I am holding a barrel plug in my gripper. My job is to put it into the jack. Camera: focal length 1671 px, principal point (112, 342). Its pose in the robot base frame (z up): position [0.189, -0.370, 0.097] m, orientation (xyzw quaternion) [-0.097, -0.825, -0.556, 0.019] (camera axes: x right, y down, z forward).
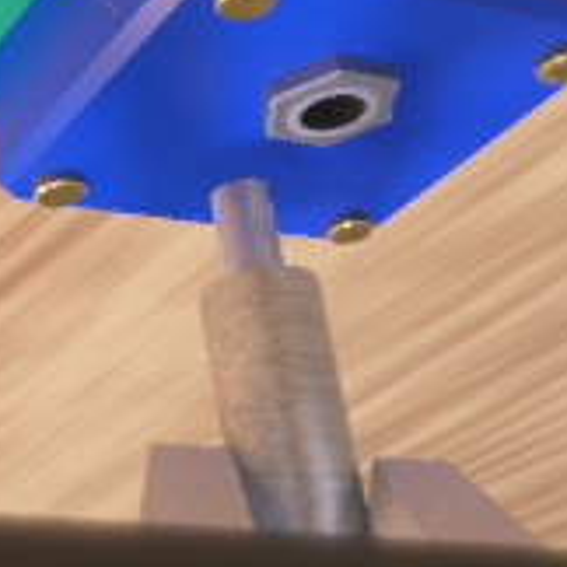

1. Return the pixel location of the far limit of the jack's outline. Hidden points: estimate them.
(335, 128)

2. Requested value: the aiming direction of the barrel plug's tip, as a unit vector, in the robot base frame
[0.00, 0.00, -1.00]

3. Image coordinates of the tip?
(238, 185)

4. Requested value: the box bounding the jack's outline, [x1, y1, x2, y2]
[298, 94, 366, 130]

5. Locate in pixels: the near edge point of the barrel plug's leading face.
(235, 176)

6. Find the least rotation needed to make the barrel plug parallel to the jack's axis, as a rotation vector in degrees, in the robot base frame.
[0, 0, 0]

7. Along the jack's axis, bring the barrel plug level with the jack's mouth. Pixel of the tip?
(236, 175)

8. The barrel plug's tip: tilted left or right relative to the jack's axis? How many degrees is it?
0.0°

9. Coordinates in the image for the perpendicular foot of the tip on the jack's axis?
(335, 123)

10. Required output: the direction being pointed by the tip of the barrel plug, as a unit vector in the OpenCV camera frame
[-0.14, -0.91, 0.38]

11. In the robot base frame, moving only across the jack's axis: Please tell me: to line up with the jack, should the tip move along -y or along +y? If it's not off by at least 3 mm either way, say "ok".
-y

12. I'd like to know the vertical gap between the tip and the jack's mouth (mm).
1 mm

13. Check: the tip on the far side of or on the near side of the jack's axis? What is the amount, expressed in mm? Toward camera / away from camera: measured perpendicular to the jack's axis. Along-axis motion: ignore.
far side, 8 mm

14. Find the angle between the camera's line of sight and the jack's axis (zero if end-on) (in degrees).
61.3°

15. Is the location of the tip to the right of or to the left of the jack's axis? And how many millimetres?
left, 10 mm

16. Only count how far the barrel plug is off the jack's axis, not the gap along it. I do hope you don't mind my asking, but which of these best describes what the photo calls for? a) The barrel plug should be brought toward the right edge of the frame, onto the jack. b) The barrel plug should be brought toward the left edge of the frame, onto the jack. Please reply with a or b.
a

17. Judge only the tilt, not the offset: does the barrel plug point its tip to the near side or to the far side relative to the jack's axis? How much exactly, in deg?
0.0°

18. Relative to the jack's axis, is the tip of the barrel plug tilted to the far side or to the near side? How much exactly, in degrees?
0.0°

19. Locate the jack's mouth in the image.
(332, 112)

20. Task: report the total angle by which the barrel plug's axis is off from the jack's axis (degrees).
0.0°
